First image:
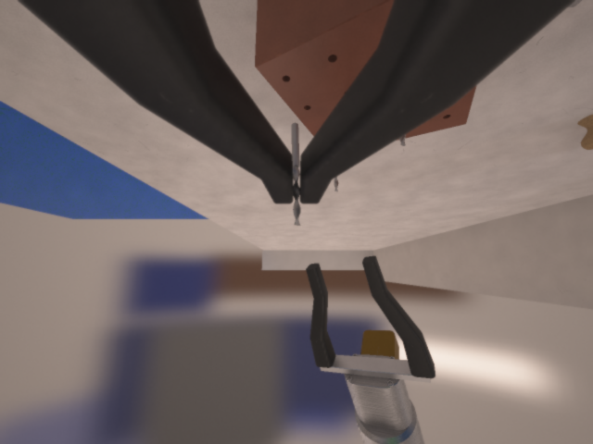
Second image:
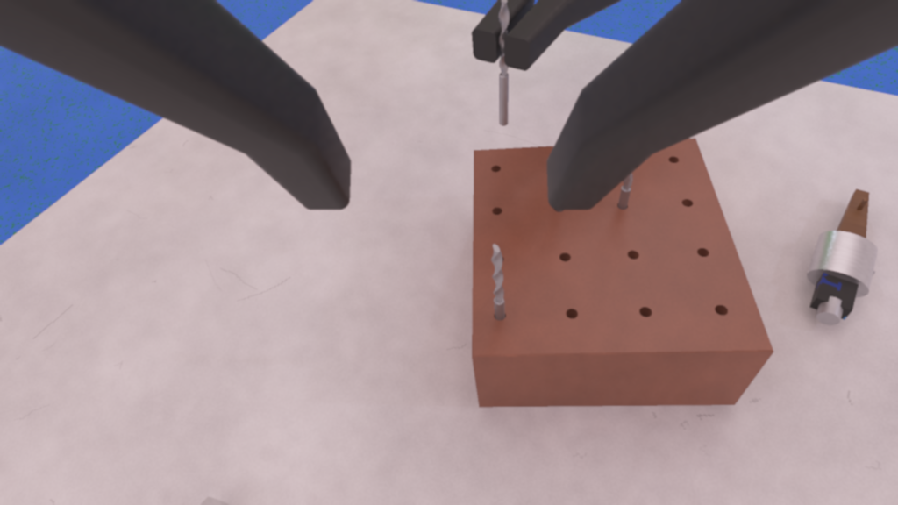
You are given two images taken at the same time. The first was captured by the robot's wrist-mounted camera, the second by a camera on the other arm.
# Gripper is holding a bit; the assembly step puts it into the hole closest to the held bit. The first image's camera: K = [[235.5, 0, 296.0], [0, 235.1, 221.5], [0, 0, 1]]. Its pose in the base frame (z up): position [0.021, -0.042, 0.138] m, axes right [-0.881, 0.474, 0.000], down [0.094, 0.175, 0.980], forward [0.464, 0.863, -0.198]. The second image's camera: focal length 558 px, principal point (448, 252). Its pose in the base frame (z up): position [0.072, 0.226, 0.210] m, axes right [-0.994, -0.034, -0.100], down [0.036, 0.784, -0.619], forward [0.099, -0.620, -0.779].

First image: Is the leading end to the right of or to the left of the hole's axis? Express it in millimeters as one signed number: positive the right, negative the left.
4
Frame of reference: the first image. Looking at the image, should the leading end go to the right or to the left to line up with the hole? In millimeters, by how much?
left, 4 mm
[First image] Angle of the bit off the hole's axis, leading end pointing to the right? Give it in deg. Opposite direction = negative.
-1
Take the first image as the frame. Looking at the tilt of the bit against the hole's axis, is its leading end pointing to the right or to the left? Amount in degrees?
left, 1°
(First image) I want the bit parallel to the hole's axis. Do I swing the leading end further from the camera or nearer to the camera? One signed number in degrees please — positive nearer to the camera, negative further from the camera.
1
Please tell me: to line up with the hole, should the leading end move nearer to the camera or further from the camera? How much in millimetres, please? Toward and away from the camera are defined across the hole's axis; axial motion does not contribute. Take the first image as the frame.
0 mm
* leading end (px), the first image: (294, 124)
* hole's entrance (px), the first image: (286, 78)
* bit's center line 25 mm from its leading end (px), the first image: (296, 172)
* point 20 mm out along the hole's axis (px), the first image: (285, 113)
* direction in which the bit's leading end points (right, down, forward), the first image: [-0.02, -0.98, 0.21]
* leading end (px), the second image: (503, 123)
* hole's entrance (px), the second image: (496, 168)
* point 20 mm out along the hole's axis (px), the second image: (494, 132)
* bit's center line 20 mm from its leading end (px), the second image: (503, 80)
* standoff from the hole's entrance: 26 mm
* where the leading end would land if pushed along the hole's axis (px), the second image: (505, 171)
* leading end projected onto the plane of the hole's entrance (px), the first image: (294, 79)
